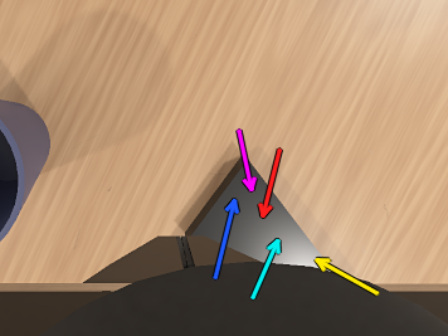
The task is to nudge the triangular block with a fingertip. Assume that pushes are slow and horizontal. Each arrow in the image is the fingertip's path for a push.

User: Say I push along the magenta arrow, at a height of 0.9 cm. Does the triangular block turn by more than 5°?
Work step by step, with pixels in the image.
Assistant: The push goes from [239, 131] to [251, 189].
In the image, it goes mostly down.
The center of mass is at [260, 229].
The push's line passes through the center of mass.
Pushing down, through the center of mass, slides it with almost no turn.
Answer: No
